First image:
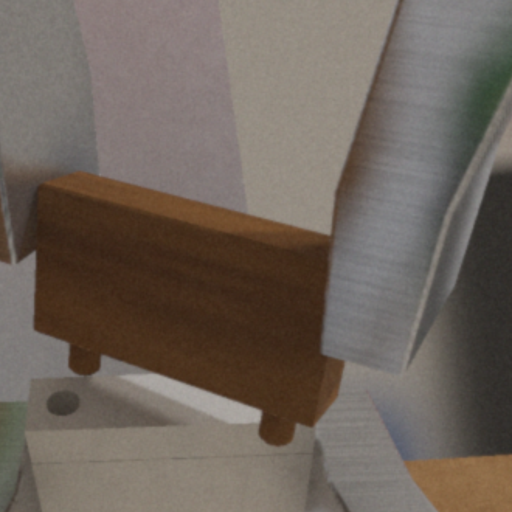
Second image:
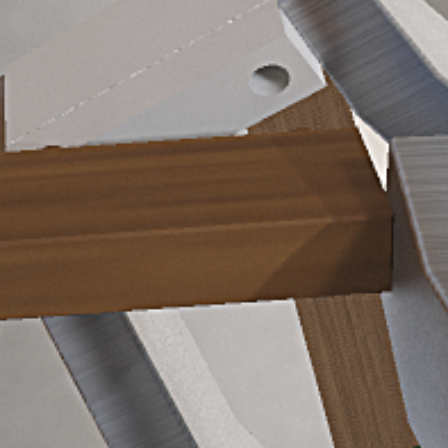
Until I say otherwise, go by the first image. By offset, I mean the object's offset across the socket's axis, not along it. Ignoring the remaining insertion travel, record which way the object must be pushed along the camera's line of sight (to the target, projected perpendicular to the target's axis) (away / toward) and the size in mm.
Away, 2.0 mm

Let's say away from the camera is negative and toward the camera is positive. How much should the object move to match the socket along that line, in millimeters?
-2.0 mm

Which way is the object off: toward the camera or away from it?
Toward the camera, 2.0 mm.

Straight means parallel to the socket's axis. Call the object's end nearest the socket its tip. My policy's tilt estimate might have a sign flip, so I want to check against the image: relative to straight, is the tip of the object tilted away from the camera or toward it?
The tip is tilted toward the camera.

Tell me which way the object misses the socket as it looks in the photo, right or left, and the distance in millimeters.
Right, 0.7 millimeters

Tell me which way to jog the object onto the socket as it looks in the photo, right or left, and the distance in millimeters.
Left, 0.7 millimeters

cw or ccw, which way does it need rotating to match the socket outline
ccw

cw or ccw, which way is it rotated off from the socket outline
cw

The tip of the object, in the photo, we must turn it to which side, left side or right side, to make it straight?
right

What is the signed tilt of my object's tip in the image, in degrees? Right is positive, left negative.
-8°
